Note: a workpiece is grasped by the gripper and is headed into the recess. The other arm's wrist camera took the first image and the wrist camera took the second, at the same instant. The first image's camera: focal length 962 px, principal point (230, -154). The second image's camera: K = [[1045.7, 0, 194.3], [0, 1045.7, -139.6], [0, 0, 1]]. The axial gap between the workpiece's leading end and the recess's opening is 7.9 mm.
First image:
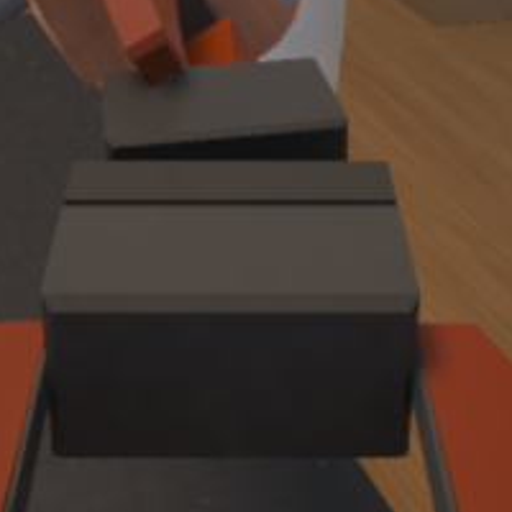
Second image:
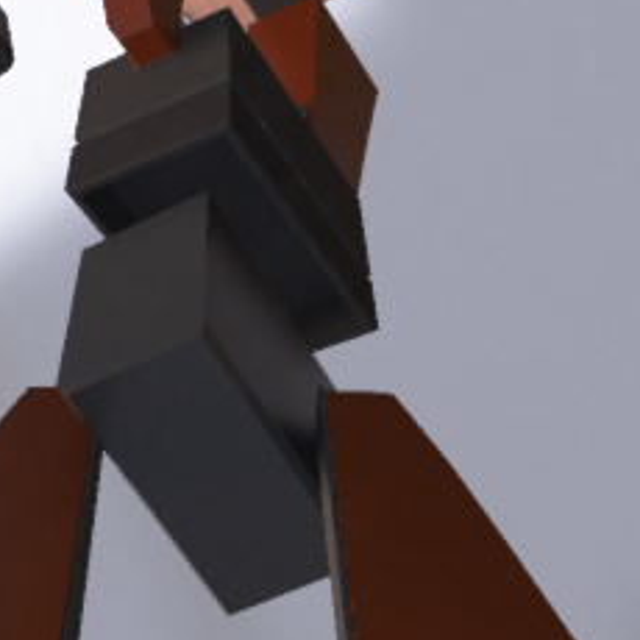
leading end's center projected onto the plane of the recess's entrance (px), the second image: (217, 269)
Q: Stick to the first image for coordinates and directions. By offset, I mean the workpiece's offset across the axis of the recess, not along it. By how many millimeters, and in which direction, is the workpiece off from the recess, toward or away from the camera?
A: 1.4 mm toward the camera
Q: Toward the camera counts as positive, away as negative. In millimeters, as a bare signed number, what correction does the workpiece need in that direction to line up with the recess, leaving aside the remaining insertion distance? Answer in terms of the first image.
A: -1.4
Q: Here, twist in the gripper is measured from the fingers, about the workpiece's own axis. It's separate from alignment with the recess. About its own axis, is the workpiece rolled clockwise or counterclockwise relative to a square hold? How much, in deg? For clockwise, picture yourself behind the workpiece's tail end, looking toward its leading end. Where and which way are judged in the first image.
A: counterclockwise, 30°
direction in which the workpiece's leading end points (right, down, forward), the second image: [0.02, -0.30, 0.95]
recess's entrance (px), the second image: (227, 265)
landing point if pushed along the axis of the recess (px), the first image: (230, 224)
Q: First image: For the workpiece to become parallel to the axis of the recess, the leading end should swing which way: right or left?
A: left
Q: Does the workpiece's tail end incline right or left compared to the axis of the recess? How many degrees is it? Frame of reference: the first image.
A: left, 9°
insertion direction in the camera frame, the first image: [0.00, 0.31, -0.95]
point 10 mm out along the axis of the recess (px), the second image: (227, 334)
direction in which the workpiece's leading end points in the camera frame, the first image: [0.16, 0.21, -0.96]
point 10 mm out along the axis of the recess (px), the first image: (230, 184)
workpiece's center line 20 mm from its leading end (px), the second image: (216, 468)
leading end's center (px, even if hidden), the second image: (217, 323)
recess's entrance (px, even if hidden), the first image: (230, 233)
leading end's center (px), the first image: (230, 185)
